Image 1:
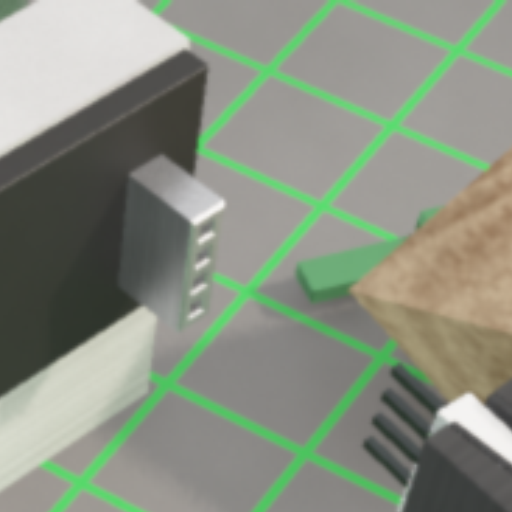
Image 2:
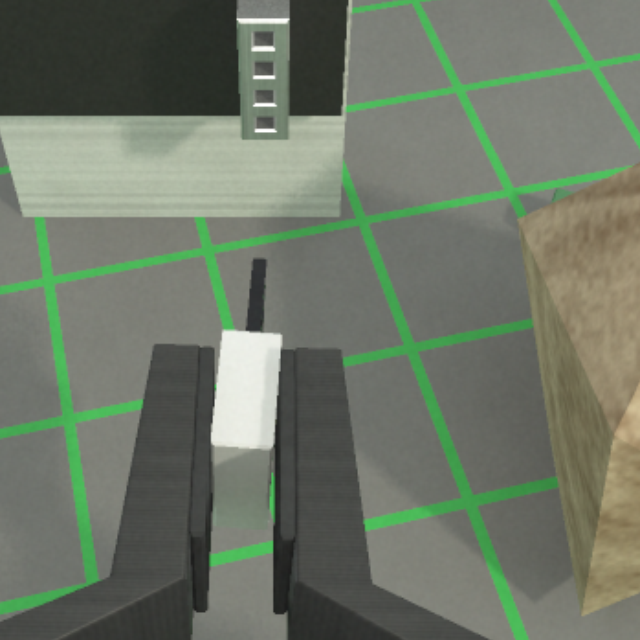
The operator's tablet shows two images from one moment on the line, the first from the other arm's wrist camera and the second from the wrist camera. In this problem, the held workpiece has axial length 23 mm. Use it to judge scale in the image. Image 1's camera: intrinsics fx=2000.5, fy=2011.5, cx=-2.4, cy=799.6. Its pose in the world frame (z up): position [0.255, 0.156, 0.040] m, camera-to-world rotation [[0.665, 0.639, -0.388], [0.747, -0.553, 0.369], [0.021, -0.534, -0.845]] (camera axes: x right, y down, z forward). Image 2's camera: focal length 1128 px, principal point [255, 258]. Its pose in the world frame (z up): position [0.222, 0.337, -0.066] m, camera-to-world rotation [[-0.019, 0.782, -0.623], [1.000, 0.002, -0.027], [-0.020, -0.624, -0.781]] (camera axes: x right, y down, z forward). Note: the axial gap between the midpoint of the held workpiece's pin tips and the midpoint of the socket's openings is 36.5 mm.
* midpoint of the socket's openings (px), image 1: [201, 269]
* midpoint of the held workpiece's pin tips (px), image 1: [380, 405]
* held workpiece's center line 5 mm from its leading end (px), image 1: [404, 427]
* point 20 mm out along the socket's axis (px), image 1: [297, 343]
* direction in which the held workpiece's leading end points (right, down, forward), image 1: [-0.62, -0.70, 0.35]
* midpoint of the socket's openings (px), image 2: [264, 84]
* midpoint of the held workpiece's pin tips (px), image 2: [258, 299]
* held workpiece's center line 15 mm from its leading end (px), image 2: [247, 417]
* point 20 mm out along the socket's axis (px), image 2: [261, 194]
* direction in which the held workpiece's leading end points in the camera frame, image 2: [0.08, -0.82, 0.57]
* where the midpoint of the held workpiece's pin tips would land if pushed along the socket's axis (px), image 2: [262, 82]
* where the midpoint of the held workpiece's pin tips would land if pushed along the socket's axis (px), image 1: [201, 268]
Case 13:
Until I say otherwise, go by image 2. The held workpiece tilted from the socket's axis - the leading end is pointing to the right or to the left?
right
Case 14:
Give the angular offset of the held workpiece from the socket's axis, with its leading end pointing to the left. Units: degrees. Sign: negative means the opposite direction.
-3
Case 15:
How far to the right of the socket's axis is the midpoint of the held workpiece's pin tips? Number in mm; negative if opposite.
-0.2
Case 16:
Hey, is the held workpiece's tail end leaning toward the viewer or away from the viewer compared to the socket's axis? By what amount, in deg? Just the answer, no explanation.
4 degrees away
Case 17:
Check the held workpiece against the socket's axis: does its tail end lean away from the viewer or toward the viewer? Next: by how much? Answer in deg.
4 degrees away
